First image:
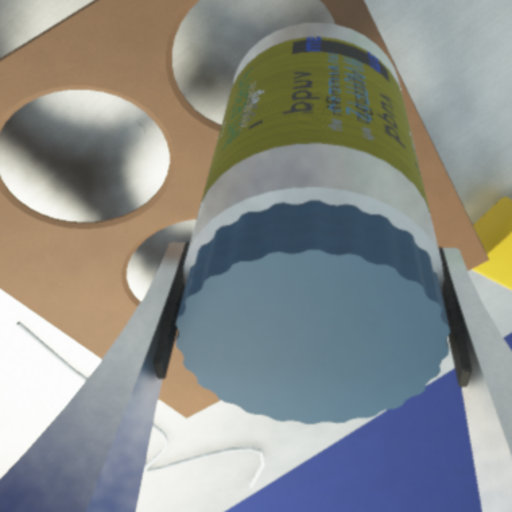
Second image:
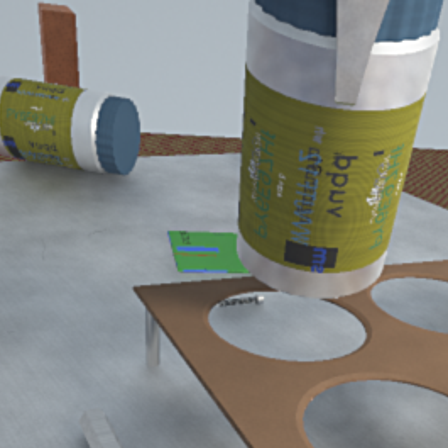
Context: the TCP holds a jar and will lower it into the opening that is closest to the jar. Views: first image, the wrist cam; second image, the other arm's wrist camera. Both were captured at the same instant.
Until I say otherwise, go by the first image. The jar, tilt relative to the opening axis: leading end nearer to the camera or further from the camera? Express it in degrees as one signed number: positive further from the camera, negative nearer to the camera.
5
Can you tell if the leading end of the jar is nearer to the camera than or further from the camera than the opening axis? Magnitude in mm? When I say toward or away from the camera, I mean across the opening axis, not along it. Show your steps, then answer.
The first image: leading end at (315, 98), opening at (259, 60)
The second image: leading end at (309, 256), opening at (288, 319)
Let g be the gap along the axis, d the offset away from the first image's camera, and s the offset to the right in the first image
s ≈ 12.1 mm
In the first image it looks 16.7 mm out along the axis: 0.47 g + 0.88 d - 0.06 s = 16.7
In the second image it looks 22.9 mm out along the axis: 0.91 g + 0.16 d + 0.39 s = 22.9
Solving: g = 18.2 mm, d = 10.1 mm
Answer: 10.1 mm further
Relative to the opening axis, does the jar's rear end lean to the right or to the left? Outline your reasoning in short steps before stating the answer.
Leading end at (315, 98)
50 mm back along its center line: (314, 203)
If it were straight, that would be at (364, 201)
The difference has a component of 47.8 px to the left
At about 4.18 px/mm, that's 47.8 / 4.18 = 11.4 mm
Its rear end leans asin(11.4 / 50) = 13° that way, so its leading end points to the right
Answer: left
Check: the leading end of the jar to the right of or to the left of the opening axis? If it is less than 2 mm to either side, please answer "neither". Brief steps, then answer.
Leading end at (315, 98), opening at (259, 60)
Gap along the axis ≈ 18.2 mm
Pushed straight in, it lands at (302, 71)
Its miss has a component of 36.5 px to the right
Scale that way ≈ 3.02 px/mm
Offset = 36.5 / 3.02 = 12.1 mm
Answer: right
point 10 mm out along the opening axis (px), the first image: (264, 74)
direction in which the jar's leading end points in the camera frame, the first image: [0.03, -0.55, 0.84]
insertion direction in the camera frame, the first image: [-0.22, -0.54, 0.81]
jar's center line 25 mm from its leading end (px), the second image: (319, 191)
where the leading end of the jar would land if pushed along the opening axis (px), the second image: (303, 304)
